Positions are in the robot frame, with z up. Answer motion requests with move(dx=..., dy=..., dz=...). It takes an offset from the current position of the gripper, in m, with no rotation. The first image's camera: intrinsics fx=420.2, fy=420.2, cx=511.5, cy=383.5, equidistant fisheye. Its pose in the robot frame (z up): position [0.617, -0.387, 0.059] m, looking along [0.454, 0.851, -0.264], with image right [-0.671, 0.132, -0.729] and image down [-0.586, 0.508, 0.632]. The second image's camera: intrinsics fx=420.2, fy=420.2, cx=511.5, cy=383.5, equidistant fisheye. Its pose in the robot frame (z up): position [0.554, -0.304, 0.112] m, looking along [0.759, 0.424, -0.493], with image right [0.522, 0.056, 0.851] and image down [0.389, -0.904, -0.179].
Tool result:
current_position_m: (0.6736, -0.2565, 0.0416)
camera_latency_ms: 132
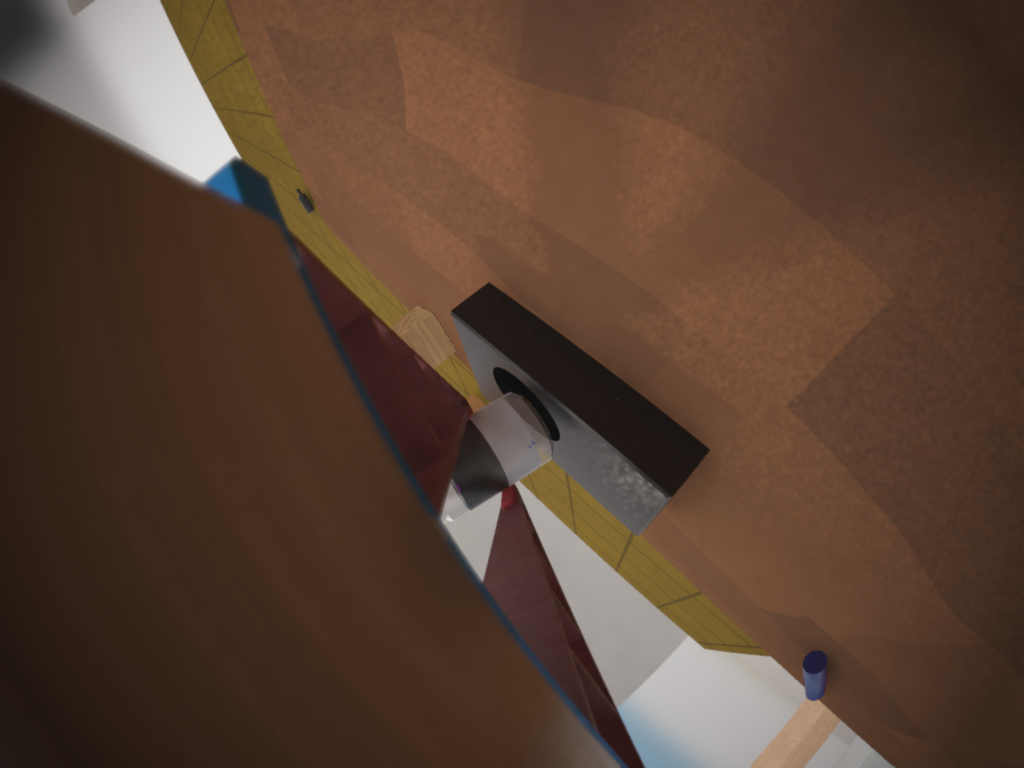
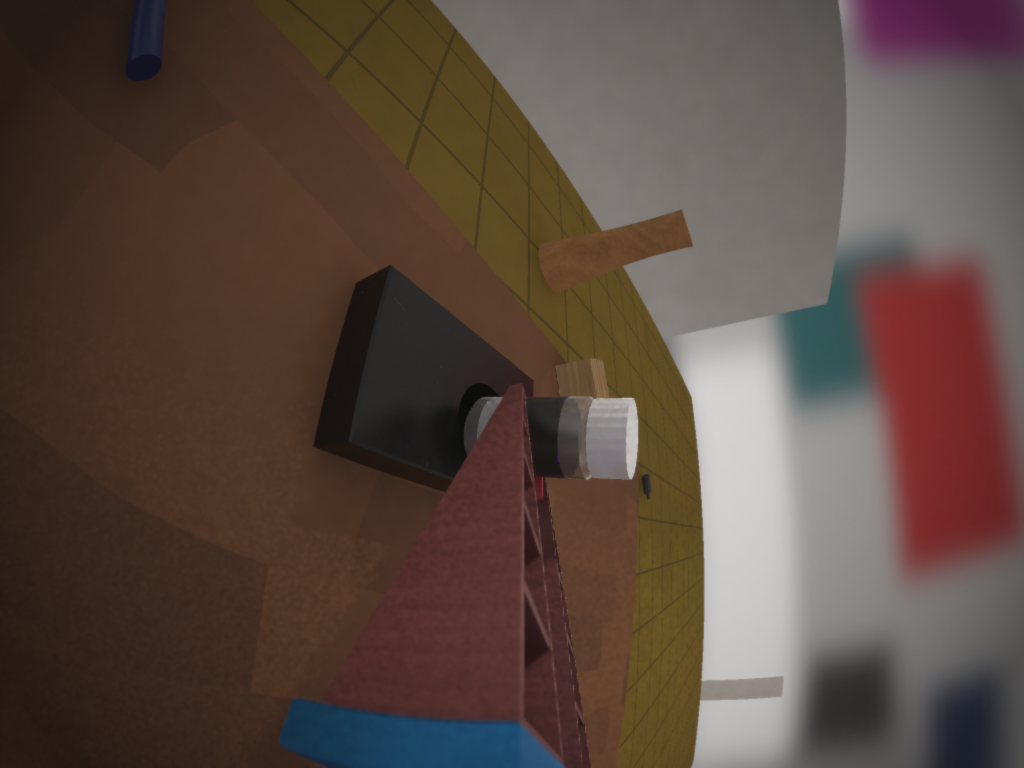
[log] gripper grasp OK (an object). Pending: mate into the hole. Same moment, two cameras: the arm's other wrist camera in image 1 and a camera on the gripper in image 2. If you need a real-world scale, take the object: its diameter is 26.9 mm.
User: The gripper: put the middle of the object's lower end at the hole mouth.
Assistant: move(dx=0.0102, dy=0.0066, dz=-0.0051)
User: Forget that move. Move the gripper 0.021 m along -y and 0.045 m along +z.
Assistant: move(dx=0.0000, dy=-0.0210, dz=0.0450)
